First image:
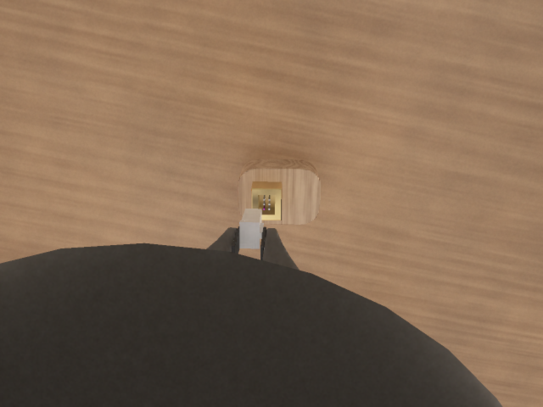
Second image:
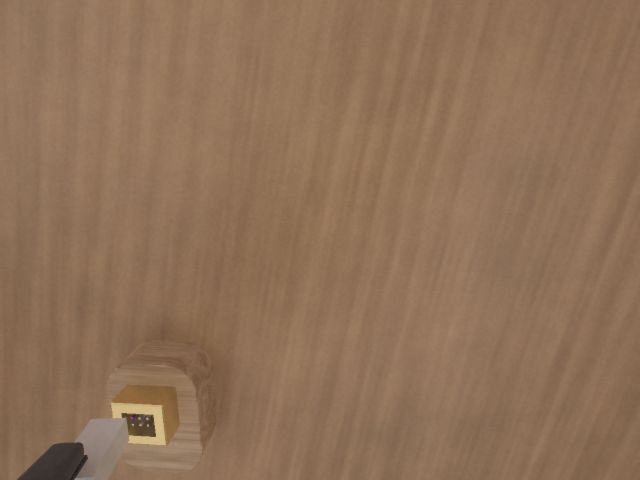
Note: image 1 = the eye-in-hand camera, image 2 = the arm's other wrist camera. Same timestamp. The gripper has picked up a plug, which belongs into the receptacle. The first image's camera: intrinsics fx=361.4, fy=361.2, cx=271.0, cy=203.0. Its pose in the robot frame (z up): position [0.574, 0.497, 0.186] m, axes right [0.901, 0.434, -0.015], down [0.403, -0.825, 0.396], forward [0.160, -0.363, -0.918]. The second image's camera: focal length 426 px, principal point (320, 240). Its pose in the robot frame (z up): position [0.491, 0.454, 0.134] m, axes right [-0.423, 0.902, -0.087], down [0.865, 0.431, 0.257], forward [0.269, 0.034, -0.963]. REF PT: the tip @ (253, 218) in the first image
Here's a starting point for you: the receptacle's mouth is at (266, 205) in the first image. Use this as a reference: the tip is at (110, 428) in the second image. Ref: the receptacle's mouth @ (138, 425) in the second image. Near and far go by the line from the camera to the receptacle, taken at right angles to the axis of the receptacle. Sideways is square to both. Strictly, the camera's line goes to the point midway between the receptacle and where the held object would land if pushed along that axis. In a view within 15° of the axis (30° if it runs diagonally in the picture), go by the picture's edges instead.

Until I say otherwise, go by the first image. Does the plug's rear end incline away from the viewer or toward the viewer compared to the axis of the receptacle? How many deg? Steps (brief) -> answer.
If it were straight, the plug would be seen about 26° from end-on
It's seen about 18° from end-on
Its rear end leans 26 - 18 = 8° toward the viewer, so its tip points away from the viewer
So: Toward, 8°
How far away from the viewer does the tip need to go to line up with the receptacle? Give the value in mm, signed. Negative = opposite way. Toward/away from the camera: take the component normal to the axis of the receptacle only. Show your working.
The first image: tip at (253, 218), receptacle at (266, 205)
The second image: tip at (110, 428), receptacle at (138, 425)
Let g be the gap along the axis, d the offset away from the first image's camera, and s the offset to the right in the first image
s ≈ -5.4 mm
In the first image it looks 6.7 mm out along the axis: 0.4 g + 0.92 d + 0.04 s = 6.7
In the second image it looks 4.6 mm out along the axis: 0.72 g + 0.36 d + 0.6 s = 4.6
Solving: g = 9.1 mm, d = 3.6 mm
So: -3.6
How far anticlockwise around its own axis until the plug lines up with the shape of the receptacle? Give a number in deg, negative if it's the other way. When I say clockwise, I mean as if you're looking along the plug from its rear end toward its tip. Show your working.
Across its tip, its midline runs from (245, 218) to (261, 218)
Matched to the receptacle, that would run from (245, 218) to (261, 218)
So it's rolled about 0°
So: 0
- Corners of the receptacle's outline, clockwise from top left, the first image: (258, 195), (275, 195), (274, 214), (258, 214)
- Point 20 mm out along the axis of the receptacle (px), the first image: (265, 223)
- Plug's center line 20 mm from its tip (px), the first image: (250, 233)
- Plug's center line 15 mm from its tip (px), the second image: (85, 469)
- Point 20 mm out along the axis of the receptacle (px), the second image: (101, 476)
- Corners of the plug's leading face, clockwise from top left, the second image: (91, 418), (126, 417), (129, 439), (95, 440)
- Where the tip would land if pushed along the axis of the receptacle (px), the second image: (127, 408)
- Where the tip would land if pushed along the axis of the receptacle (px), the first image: (254, 210)
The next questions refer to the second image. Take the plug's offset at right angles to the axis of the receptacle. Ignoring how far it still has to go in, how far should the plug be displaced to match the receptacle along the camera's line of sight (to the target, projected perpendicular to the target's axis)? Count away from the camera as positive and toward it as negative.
+2.7 mm
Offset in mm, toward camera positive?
2.7 mm
